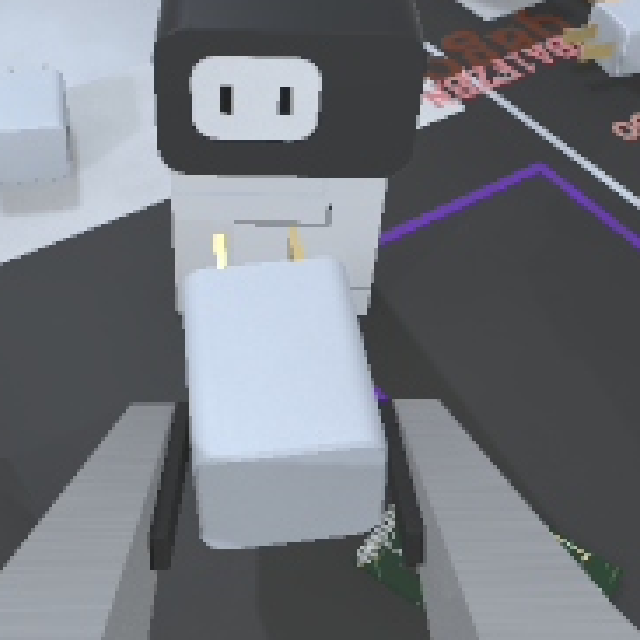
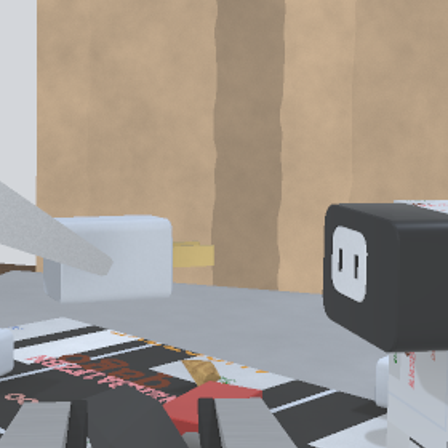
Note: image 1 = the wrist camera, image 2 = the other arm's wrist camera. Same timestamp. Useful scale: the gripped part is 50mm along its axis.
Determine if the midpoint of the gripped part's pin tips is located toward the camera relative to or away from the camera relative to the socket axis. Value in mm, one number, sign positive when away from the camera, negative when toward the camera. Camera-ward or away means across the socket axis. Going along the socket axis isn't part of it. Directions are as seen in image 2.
-1
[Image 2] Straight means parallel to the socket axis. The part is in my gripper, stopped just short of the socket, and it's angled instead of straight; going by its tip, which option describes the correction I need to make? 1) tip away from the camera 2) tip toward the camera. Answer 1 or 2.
2
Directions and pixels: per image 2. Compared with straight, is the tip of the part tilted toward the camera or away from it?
The tip is tilted 6° away from the camera.
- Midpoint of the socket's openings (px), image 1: (255, 101)
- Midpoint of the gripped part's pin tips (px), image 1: (255, 242)
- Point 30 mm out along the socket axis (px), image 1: (254, 194)
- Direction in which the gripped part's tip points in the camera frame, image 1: [-0.12, -0.66, 0.74]
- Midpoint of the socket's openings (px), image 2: (348, 263)
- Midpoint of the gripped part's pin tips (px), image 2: (206, 253)
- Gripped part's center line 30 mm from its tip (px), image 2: (114, 257)
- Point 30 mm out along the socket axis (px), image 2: (259, 265)
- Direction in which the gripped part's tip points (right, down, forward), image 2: [0.96, -0.02, 0.29]
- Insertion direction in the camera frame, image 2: [0.98, 0.00, 0.19]
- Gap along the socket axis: 47 mm
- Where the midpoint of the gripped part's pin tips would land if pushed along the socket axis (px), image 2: (348, 250)
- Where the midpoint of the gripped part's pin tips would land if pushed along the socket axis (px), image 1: (257, 84)
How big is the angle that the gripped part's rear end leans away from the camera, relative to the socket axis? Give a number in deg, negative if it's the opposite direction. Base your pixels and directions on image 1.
0
